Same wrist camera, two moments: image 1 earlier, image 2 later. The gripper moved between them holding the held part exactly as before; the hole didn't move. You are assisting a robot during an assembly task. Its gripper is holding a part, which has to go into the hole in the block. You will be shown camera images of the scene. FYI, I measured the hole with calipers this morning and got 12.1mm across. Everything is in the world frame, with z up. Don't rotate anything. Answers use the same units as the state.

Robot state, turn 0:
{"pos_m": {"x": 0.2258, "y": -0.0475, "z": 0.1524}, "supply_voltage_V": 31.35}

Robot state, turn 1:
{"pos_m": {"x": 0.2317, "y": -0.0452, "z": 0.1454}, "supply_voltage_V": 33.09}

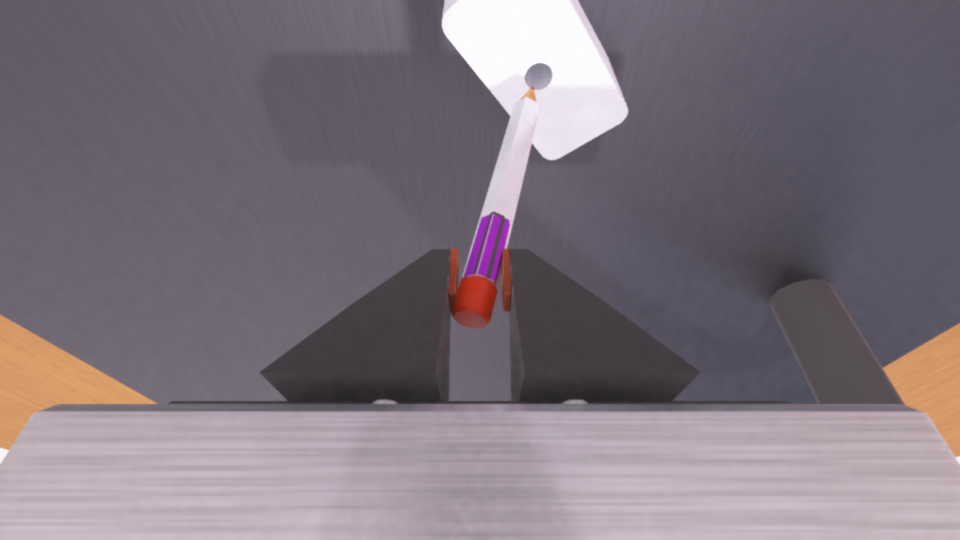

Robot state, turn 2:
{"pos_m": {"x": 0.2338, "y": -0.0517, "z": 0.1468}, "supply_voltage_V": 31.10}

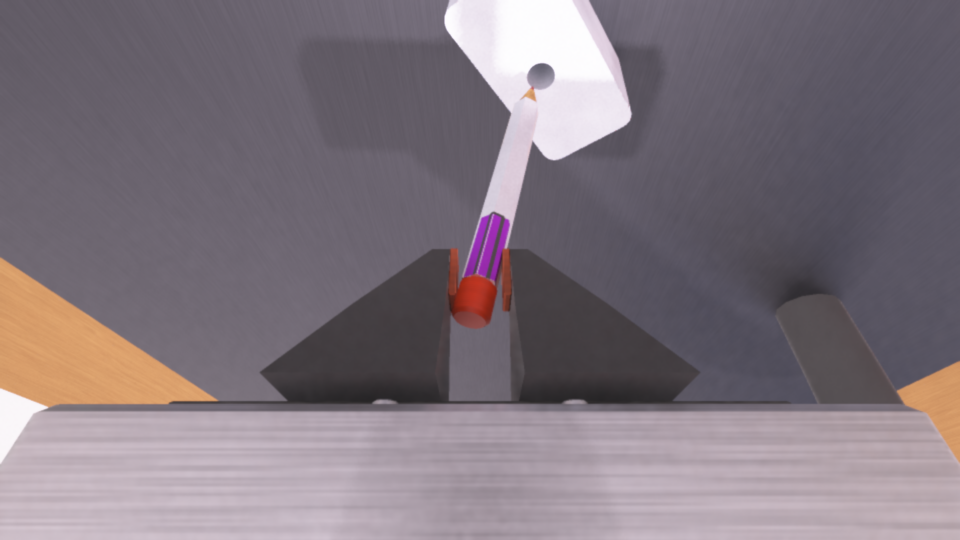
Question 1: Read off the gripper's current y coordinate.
-0.0517 m
